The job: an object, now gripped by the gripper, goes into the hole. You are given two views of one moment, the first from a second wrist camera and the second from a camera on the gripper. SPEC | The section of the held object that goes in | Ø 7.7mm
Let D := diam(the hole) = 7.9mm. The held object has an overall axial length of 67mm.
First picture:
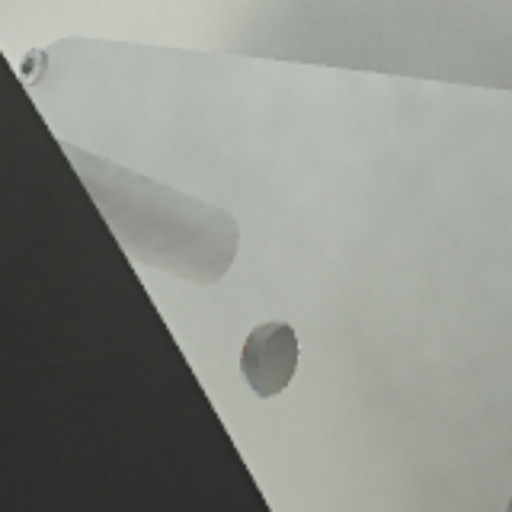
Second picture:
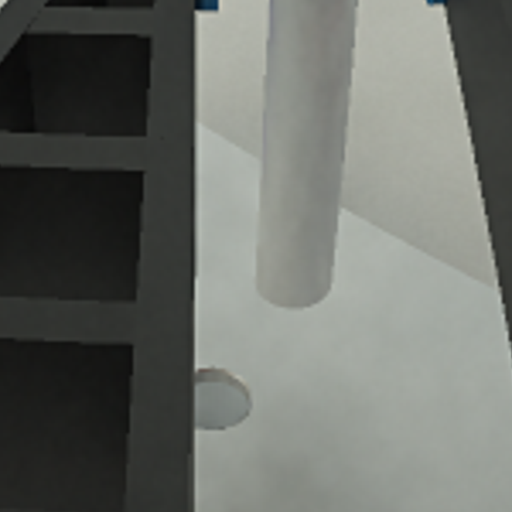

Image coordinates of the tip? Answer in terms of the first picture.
(211, 247)
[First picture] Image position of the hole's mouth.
(268, 357)
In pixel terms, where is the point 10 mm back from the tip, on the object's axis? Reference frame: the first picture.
(134, 216)
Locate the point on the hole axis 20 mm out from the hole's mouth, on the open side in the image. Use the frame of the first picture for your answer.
(127, 325)
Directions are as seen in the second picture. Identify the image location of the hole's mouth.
(211, 398)
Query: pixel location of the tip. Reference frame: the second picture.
(293, 282)
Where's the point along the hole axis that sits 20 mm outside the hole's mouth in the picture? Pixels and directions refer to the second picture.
(212, 294)
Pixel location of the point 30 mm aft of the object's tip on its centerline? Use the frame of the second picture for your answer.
(309, 62)
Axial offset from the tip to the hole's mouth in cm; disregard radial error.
1.5 cm
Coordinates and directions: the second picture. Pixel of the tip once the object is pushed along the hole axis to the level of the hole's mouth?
(287, 358)
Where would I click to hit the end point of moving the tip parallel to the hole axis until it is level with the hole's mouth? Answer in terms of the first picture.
(311, 277)
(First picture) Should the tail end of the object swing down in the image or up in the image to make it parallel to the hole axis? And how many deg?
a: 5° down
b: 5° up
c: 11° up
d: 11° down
a
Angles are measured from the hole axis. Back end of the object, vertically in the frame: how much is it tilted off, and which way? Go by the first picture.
5°, up
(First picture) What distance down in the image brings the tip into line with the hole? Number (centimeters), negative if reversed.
+0.9
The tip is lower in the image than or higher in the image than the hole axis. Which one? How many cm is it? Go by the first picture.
higher, 0.9 cm
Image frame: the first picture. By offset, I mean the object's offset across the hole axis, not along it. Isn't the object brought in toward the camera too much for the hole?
Yes
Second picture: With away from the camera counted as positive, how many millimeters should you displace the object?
-6 mm
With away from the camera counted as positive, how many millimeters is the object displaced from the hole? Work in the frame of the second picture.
6 mm
